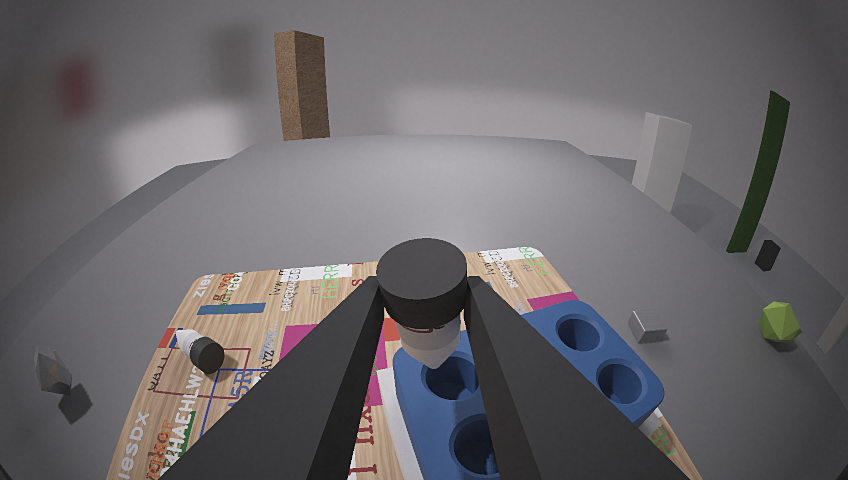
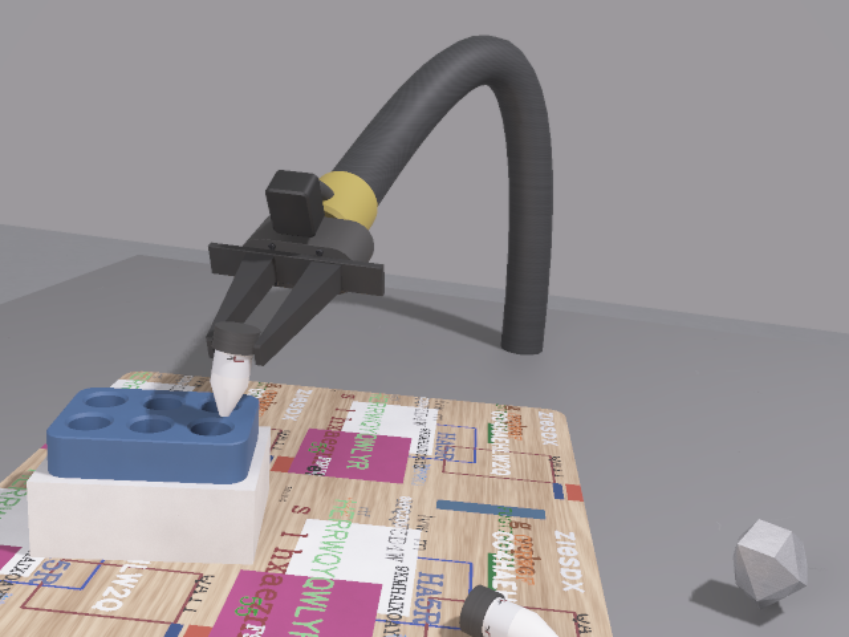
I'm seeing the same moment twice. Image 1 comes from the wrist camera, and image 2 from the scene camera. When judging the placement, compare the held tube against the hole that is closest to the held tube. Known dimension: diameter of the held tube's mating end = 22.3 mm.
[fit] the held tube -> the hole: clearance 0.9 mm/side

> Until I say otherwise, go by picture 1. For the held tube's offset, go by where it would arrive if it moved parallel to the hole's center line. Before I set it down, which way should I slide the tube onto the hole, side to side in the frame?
Right

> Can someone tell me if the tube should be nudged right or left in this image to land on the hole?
It should be nudged right.

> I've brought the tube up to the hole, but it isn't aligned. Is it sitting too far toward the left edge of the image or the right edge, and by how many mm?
The left edge, 8.4 mm

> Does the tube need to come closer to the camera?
No.

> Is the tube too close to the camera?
Yes.

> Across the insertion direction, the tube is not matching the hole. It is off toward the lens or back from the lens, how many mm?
Toward the lens, 0.9 mm.

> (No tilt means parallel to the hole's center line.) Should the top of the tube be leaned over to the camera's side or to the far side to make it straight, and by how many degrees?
To the far side, 7 degrees.

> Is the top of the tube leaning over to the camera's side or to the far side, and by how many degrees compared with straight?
To the camera's side, 7 degrees.

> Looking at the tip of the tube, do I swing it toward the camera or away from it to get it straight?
Toward

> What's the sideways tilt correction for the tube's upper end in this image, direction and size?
Right, 5°

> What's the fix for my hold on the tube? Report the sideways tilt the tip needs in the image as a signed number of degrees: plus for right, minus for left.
-5°
